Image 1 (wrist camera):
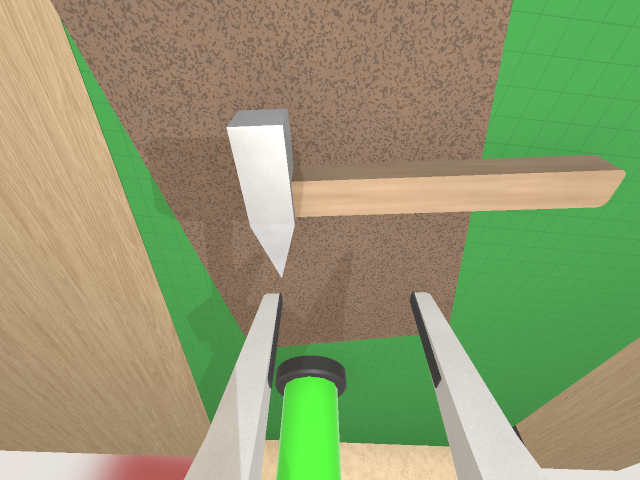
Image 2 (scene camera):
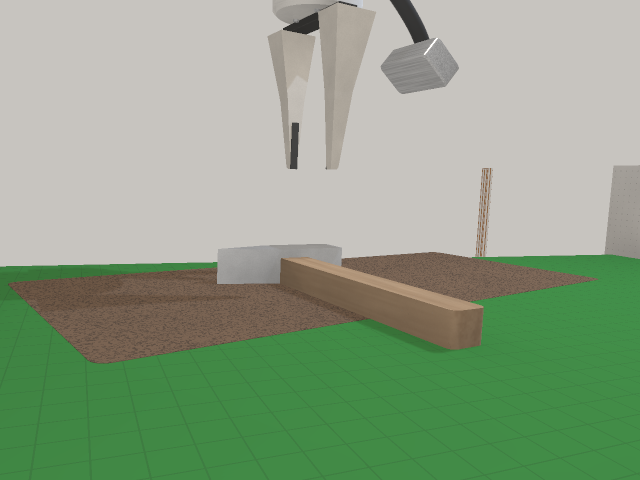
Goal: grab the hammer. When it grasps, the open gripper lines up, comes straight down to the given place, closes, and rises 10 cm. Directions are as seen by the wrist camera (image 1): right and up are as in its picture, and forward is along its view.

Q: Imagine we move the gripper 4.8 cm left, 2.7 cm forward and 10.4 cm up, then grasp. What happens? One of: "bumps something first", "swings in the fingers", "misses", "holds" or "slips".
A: misses
